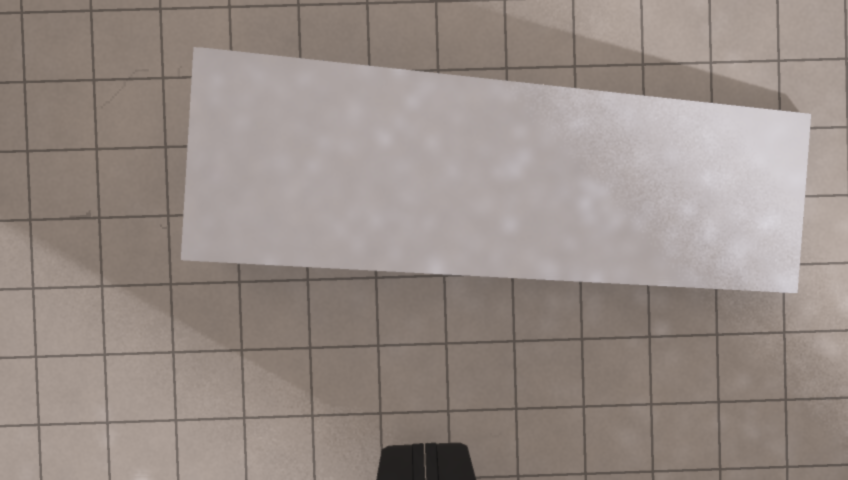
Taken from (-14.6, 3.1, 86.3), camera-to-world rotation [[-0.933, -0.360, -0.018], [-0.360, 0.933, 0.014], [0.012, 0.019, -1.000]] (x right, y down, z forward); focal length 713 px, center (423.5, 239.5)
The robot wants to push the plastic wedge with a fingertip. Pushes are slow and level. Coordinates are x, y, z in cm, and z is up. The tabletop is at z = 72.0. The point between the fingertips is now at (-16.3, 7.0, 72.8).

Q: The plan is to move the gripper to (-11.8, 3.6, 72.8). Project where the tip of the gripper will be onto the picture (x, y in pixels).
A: (267, 197)

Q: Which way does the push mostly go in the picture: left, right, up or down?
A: up

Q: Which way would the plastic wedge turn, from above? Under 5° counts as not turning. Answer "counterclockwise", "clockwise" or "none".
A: clockwise
